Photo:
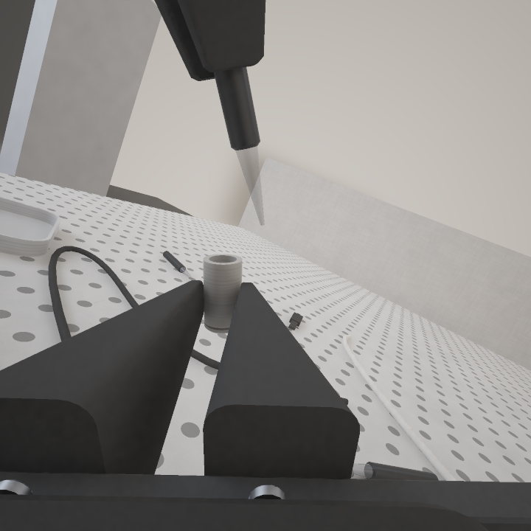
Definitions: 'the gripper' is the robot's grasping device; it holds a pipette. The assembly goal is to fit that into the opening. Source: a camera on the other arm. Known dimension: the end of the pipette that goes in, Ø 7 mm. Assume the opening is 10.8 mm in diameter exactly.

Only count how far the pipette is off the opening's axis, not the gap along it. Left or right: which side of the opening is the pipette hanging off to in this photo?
right

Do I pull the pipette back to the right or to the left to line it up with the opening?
left

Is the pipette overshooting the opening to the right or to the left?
right

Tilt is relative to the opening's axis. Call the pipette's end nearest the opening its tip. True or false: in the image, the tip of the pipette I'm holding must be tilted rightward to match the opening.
False

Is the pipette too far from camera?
No

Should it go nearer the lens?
No

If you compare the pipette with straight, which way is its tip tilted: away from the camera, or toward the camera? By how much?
Away from the camera, 8 degrees

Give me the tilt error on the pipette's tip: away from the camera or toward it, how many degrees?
Away from the camera, 8°
